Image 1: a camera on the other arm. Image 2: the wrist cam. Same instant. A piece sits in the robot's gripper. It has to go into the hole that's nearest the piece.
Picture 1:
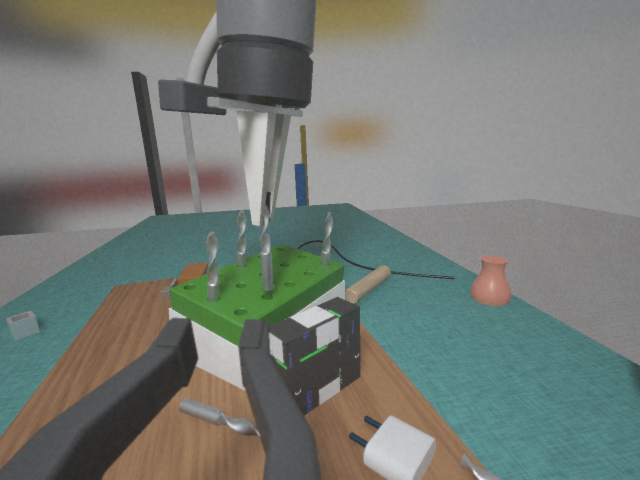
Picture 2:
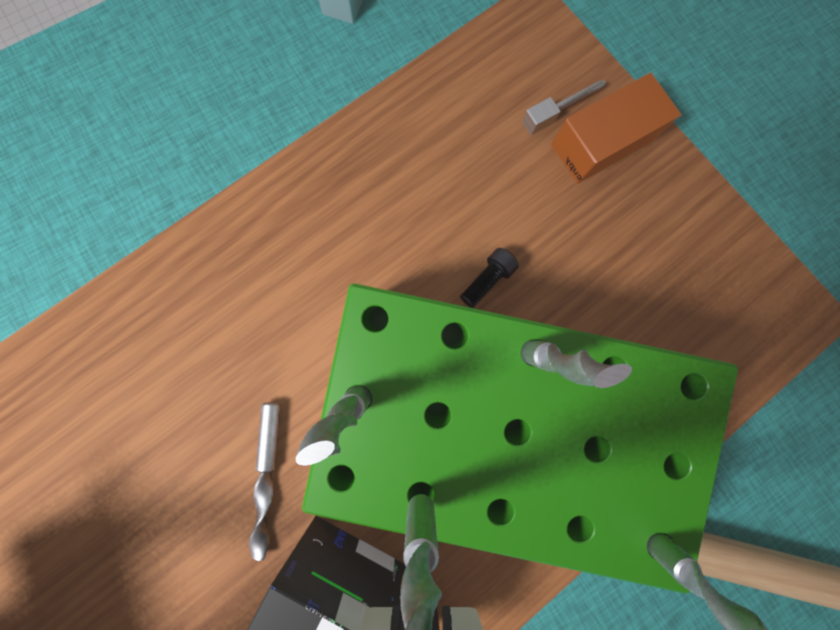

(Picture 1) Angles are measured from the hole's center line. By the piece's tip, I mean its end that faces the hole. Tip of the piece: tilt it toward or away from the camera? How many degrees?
Away, 3°

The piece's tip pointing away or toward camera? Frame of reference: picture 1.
toward

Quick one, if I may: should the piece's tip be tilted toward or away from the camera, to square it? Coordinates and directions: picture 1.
Away

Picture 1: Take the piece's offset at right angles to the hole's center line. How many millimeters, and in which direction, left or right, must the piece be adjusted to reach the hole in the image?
0.7 mm, left

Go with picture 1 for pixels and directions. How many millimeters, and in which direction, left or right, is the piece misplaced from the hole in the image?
0.7 mm, right

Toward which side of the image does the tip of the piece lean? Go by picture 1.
Right

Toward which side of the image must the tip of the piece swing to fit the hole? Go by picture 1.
Left

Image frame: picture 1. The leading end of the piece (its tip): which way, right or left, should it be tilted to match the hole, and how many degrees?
Left, 5°
